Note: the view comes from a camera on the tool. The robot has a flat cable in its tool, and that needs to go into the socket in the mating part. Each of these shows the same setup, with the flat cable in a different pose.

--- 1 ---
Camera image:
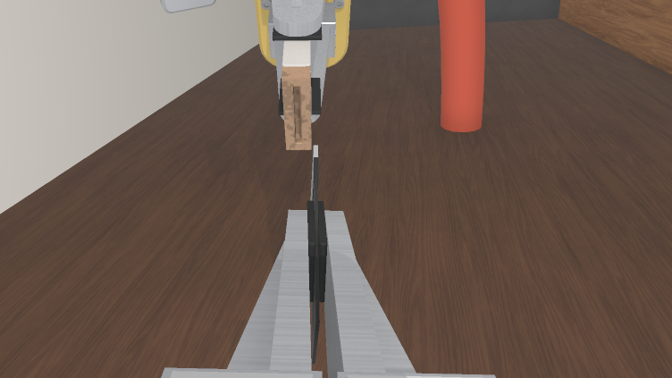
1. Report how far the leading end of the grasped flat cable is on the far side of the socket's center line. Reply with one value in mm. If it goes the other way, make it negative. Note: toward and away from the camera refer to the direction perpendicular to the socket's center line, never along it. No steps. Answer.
3.4
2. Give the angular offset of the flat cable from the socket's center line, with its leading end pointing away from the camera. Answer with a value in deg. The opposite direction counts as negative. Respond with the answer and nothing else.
0
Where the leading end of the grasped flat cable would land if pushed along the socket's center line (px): (313, 126)

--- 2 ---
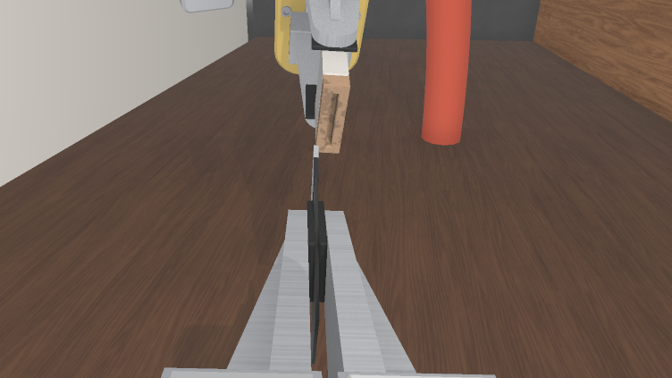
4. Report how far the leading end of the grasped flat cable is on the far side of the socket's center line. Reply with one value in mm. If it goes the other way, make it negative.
-3.6
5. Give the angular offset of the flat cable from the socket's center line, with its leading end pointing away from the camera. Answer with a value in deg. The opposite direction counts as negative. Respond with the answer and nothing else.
1
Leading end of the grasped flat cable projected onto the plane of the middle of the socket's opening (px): (313, 113)
